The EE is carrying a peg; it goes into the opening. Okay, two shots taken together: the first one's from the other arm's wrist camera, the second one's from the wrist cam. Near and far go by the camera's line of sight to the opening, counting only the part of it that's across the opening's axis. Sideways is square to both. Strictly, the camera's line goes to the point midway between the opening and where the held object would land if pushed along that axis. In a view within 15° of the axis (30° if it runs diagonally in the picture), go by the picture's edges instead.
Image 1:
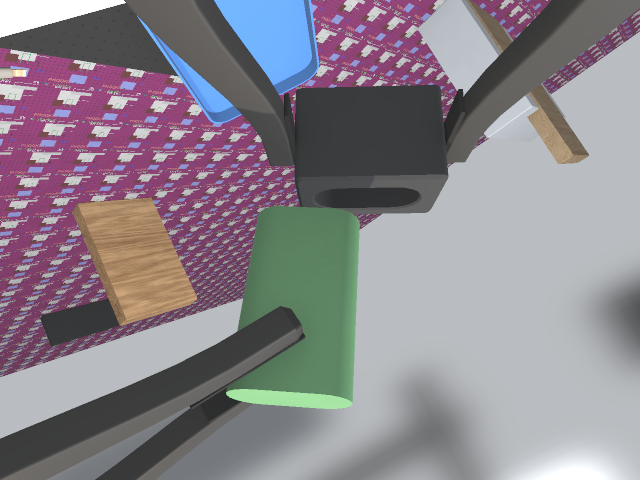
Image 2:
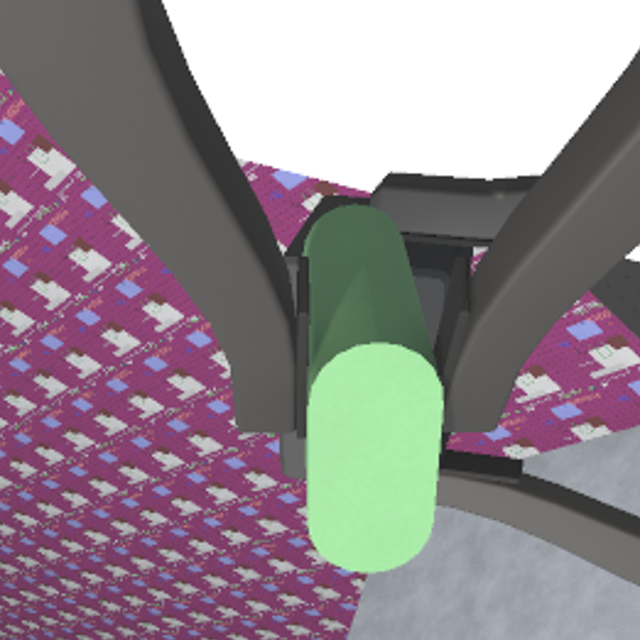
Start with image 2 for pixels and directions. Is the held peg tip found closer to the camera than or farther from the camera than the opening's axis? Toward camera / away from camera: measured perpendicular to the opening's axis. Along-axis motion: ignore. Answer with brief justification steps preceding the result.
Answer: Image 2: leading end at (352, 304), opening at (354, 382)
Image 1: leading end at (308, 222), opening at (366, 199)
Let g be the gap along the axis, d the offset away from image 2's camera, and s the offset to the right in image 2
s ≈ -5.7 mm
In image 2 it looks -10.5 mm out along the axis: 0.51 g + 0.86 d + 0.03 s = -10.5
In image 1 it looks 5.9 mm out along the axis: 0.93 g + 0.16 d - 0.33 s = 5.9
Solving: g = 7.1 mm, d = -16.2 mm
Answer: Closer

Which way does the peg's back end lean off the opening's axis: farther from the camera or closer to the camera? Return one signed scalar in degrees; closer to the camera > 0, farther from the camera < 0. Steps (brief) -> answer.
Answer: Leading end at (352, 304)
50 mm back along its center line: (372, 462)
If it were straight, that would be at (260, 482)
The difference has a component of 57.3 px closer to the camera
At about 6.95 px/mm, that's 57.3 / 6.95 = 8.2 mm
Its back end leans asin(8.2 / 50) = 9° that way, so its leading end points farther from the camera
Answer: 9

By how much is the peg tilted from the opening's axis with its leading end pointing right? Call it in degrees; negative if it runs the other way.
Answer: -12

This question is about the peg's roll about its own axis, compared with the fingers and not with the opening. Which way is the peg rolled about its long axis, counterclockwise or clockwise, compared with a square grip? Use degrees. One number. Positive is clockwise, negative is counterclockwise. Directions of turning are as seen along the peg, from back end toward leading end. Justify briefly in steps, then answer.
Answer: Across its leading end, its midline runs from (302, 305) to (401, 304)
Square in the fingers, that would run from (302, 305) to (401, 304)
So it's rolled about 0°
Answer: 0
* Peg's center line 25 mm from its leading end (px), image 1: (300, 300)
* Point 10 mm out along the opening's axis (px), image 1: (367, 231)
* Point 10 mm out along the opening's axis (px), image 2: (340, 412)
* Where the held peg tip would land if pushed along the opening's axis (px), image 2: (362, 285)
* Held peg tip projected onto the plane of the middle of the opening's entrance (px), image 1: (308, 199)

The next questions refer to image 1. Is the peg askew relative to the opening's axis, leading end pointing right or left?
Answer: Right

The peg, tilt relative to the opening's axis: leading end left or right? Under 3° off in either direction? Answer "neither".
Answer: Right
